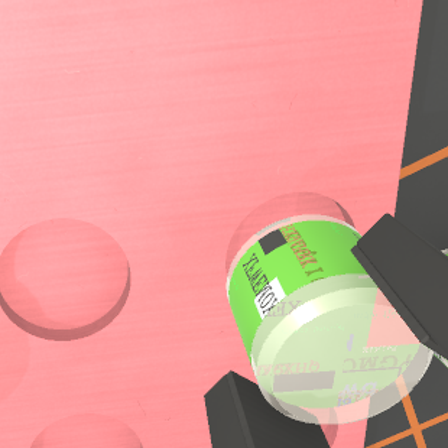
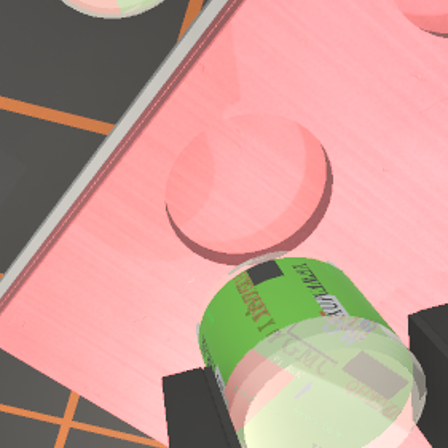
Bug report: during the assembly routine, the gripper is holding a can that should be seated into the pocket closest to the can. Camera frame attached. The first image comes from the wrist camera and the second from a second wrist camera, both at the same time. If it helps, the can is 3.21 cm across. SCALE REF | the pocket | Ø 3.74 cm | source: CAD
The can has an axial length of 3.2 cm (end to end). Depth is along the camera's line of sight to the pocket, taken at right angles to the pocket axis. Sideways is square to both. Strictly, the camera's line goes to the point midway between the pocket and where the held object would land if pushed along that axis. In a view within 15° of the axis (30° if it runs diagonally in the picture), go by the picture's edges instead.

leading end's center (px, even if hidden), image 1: (295, 274)
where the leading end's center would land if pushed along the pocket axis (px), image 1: (254, 228)
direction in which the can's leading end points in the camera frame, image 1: [-0.02, -0.52, 0.85]
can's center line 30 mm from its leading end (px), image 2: (325, 410)
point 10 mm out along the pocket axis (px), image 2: (253, 213)
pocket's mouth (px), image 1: (291, 256)
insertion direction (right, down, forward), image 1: [-0.08, -0.43, 0.90]
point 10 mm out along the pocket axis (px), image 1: (305, 271)
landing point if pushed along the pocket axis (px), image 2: (252, 249)
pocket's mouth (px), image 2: (247, 194)

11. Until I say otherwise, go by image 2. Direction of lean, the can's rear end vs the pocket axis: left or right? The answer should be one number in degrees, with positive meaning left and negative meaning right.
-7
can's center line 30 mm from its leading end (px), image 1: (343, 360)
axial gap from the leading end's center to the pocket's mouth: 30 mm

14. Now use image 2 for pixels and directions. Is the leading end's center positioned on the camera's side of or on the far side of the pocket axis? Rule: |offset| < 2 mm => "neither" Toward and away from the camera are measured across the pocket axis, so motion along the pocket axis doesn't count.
far side

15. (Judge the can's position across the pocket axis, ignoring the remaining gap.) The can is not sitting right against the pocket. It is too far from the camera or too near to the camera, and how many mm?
Too far from the camera, by 14 mm.
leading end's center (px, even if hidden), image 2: (272, 317)
